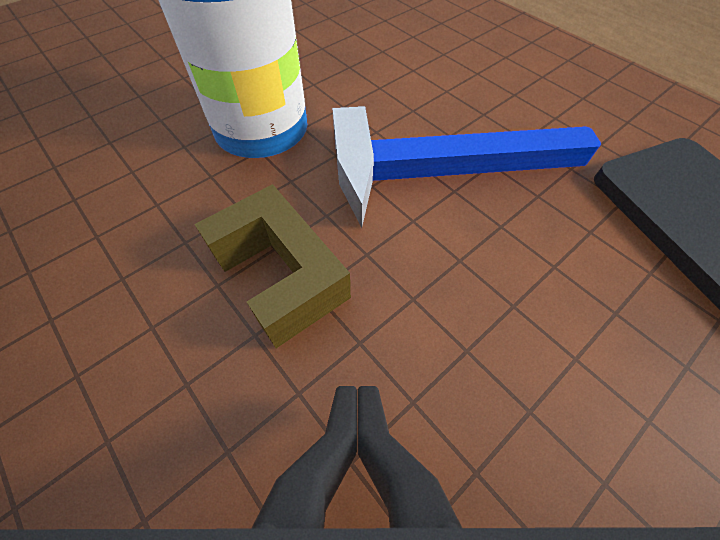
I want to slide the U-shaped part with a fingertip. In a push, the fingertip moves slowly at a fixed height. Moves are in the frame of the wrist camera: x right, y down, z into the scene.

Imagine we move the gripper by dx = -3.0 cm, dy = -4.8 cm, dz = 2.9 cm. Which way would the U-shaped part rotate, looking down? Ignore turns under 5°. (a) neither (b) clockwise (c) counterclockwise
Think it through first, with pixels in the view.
The push goes from [357, 397] to [294, 276].
In the view, it goes mostly up.
The center of mass is at [281, 257]. Projected to the push's height, it's at [278, 247].
The push's line passes through the center of mass.
Pushing up, through the center of mass, slides it with almost no turn.
Answer: a

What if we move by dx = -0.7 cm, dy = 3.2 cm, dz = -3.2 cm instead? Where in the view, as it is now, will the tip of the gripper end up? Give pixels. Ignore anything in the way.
[335, 534]

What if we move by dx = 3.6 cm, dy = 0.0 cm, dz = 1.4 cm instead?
[439, 386]

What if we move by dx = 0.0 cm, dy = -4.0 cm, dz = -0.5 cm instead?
[357, 298]

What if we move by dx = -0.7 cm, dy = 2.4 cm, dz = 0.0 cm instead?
[340, 457]

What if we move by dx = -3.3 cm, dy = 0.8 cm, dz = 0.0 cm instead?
[274, 418]

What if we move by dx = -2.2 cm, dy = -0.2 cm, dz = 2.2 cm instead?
[309, 377]
